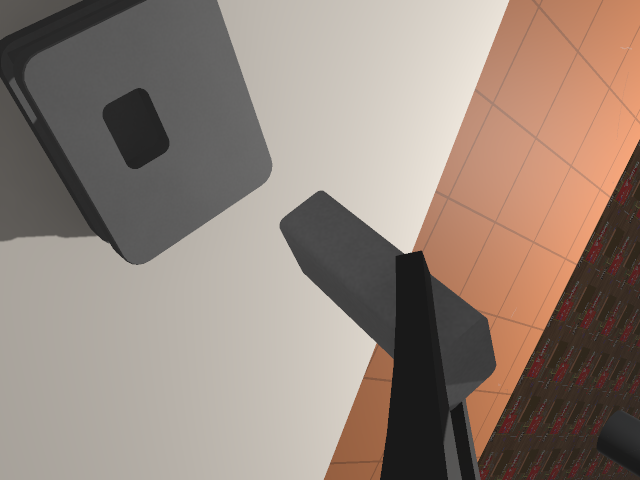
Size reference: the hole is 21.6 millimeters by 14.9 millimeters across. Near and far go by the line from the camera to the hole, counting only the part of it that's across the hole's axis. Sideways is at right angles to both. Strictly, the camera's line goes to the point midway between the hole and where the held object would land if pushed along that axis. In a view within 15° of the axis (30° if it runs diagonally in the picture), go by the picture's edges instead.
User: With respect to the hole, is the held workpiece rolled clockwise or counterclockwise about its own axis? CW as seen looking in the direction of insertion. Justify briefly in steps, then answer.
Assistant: Across its tip, its midline runs from (291, 251) to (335, 216)
Matched to the hole, that would run from (290, 248) to (336, 219)
So it's rolled about 9° counterclockwise
Answer: Counterclockwise

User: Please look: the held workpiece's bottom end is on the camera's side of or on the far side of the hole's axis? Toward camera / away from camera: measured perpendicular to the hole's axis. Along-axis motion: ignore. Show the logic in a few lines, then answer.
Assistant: Tip at (313, 233), hole at (137, 129)
Gap along the axis ≈ 76.7 mm
Pushed straight in, it lands at (150, 140)
Its miss has a component of 16.6 px away from the camera
Scale that way ≈ 3.14 px/mm
Offset = 16.6 / 3.14 = 5.3 mm
Answer: Far side

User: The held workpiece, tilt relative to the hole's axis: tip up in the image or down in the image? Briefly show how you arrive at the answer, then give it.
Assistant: Tip at (313, 233)
30 mm back along its center line: (406, 314)
If it were straight, that would be at (416, 292)
The difference has a component of 24.1 px down in the image
At about 5.46 px/mm, that's 24.1 / 5.46 = 4.4 mm
Its tail end leans asin(4.4 / 30) = 8° that way, so its tip points up in the image
Answer: Up

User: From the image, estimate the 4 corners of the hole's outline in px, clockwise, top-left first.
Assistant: (98, 109), (144, 84), (172, 148), (130, 173)

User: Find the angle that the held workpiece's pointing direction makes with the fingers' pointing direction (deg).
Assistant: 38
